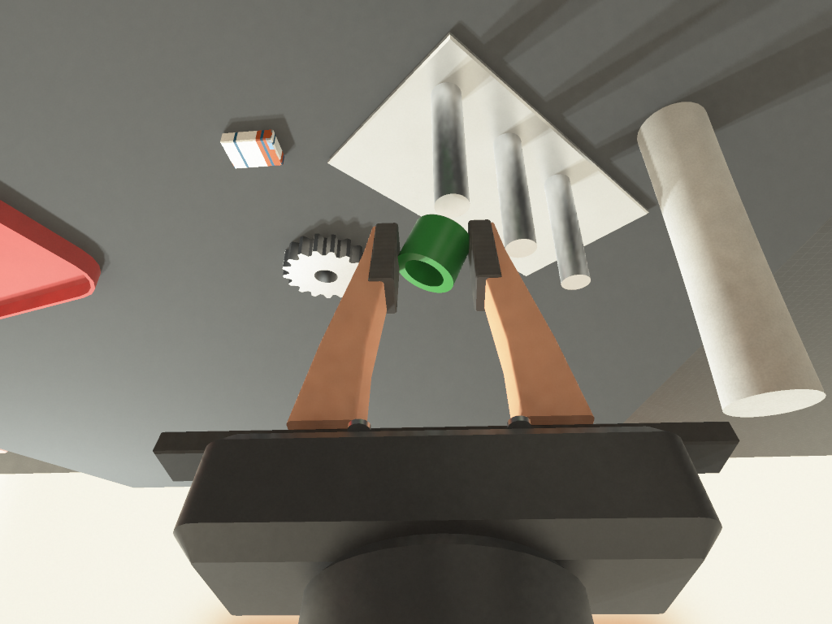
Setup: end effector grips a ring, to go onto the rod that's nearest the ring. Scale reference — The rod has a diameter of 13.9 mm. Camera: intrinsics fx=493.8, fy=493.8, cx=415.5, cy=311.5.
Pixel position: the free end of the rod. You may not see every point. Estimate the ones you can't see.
(451,206)

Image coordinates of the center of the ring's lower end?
(443,235)

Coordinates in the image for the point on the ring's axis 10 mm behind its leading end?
(433,255)

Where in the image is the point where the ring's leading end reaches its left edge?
(416,227)

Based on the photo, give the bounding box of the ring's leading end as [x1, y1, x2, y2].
[416, 213, 471, 254]

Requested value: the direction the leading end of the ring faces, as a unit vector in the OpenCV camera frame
[0.40, -0.81, 0.42]

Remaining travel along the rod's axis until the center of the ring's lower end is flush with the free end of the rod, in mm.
14.2 mm

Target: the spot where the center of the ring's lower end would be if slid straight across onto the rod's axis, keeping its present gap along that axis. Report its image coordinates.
(453,235)

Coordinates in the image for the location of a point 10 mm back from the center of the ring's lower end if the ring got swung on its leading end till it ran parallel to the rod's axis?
(444,256)

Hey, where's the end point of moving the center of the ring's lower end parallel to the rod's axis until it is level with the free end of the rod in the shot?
(442,205)

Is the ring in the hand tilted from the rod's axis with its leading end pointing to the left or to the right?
Right

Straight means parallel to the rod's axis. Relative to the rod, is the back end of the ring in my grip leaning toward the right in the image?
No

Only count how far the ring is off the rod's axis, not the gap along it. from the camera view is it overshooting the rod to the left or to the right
to the left

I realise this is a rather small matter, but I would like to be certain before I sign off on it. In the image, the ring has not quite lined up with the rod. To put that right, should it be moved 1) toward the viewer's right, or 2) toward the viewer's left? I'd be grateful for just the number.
1
